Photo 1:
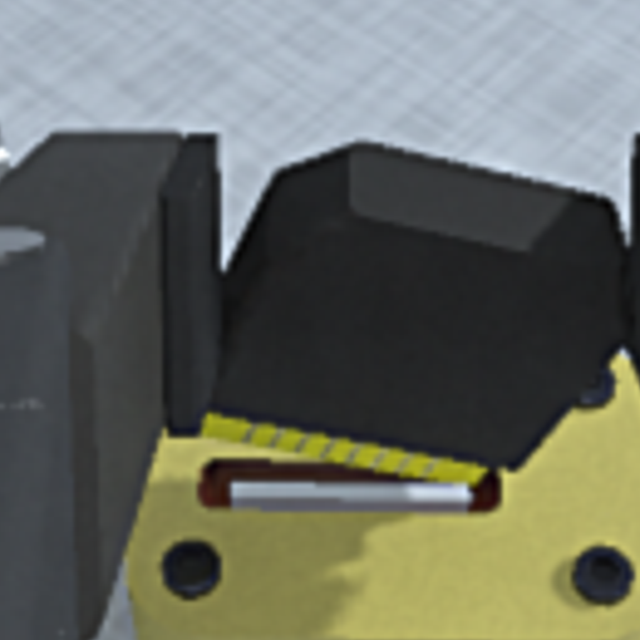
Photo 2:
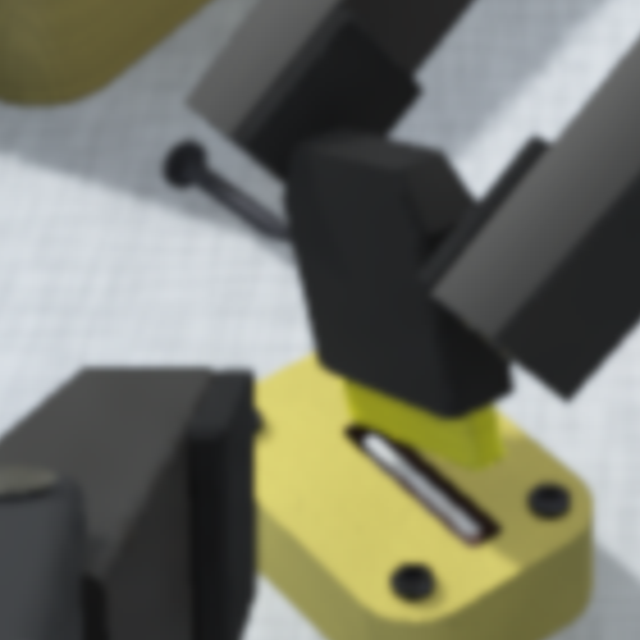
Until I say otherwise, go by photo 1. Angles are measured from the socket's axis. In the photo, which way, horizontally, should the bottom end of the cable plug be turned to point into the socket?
Right

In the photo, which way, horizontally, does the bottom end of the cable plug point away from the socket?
Left

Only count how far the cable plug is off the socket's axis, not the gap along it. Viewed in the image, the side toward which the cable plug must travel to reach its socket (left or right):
Right

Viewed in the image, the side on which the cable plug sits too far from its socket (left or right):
Left

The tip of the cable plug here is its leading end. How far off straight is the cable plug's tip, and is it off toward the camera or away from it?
5.7°, away from the camera
